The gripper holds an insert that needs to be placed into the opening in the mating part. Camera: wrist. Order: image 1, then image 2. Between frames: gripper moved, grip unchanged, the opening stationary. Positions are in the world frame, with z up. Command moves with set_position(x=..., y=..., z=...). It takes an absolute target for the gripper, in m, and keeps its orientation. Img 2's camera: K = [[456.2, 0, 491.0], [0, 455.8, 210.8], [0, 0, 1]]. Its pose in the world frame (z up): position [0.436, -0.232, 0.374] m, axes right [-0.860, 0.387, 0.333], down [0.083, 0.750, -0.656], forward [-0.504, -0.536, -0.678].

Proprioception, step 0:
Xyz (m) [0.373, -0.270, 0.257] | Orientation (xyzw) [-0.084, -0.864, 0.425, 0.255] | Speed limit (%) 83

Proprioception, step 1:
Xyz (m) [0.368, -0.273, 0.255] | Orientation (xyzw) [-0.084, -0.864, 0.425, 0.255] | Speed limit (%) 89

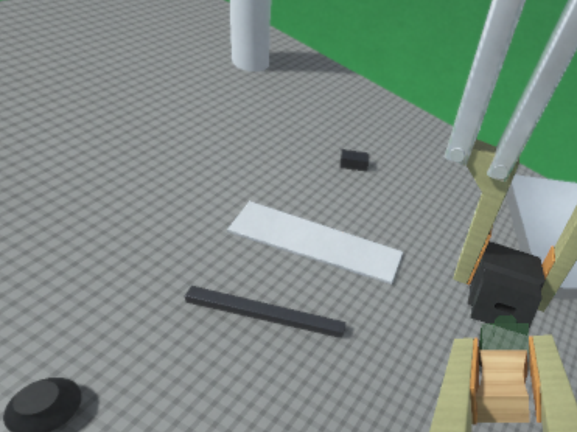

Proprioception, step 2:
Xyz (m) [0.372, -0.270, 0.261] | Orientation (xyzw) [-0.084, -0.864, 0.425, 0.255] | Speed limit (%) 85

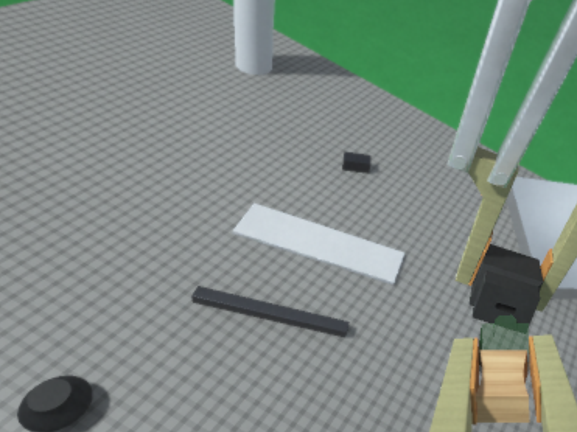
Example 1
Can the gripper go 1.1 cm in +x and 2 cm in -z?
set_position(x=0.383, y=-0.270, z=0.241)
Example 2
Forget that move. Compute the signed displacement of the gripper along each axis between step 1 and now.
[0.004, 0.003, 0.006]
